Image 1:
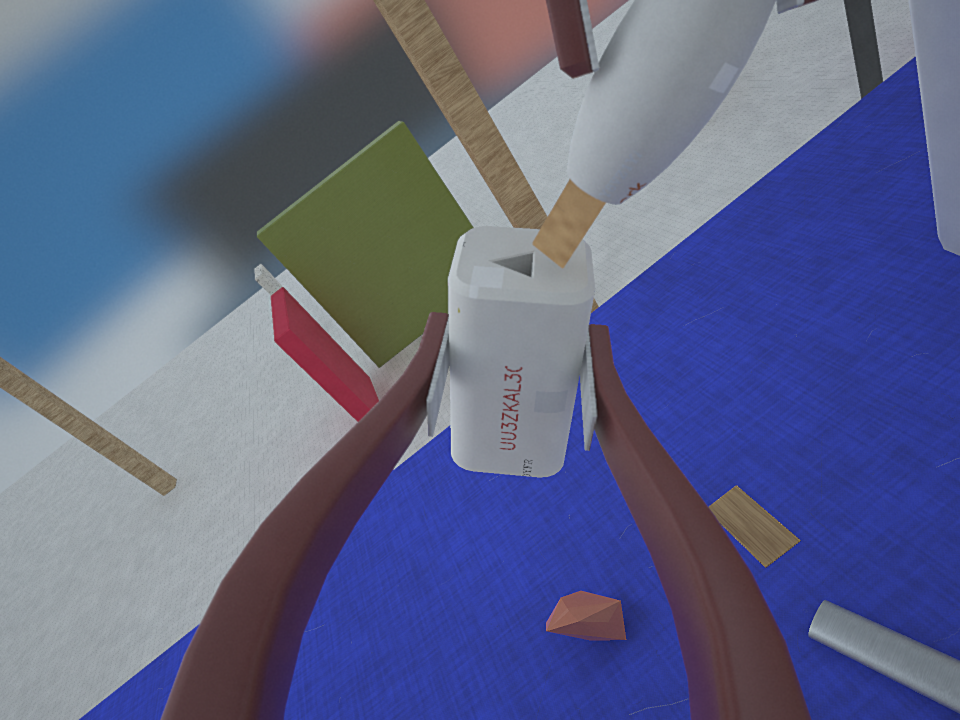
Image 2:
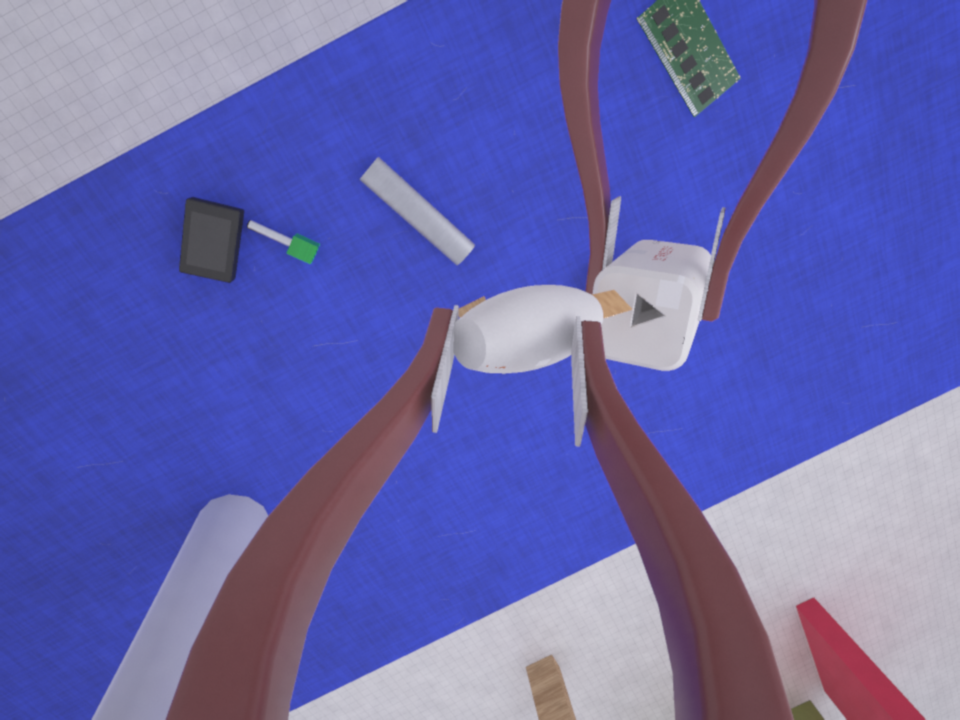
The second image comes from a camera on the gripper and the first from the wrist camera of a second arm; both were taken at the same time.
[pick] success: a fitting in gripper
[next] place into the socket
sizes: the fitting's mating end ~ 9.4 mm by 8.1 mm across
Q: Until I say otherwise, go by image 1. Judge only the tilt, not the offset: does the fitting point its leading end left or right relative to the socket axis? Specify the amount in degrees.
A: Left, 23.0°
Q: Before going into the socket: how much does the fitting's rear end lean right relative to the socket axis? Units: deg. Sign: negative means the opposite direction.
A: 23.0
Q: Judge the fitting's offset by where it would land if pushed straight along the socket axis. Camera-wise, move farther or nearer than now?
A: Farther
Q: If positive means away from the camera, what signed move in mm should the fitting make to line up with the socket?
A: +2 mm
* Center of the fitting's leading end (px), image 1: [552, 253]
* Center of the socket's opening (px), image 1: [518, 262]
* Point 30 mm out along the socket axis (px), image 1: [528, 134]
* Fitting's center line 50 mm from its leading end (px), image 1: [691, 30]
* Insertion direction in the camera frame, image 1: [-0.02, 0.76, 0.65]
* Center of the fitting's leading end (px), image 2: [619, 305]
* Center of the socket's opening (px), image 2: [643, 312]
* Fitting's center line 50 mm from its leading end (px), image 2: [512, 332]
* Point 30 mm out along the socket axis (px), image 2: [625, 338]
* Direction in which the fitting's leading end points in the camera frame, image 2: [0.74, -0.21, 0.64]
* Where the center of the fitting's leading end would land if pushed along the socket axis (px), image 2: [621, 302]
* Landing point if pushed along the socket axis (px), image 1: [550, 269]
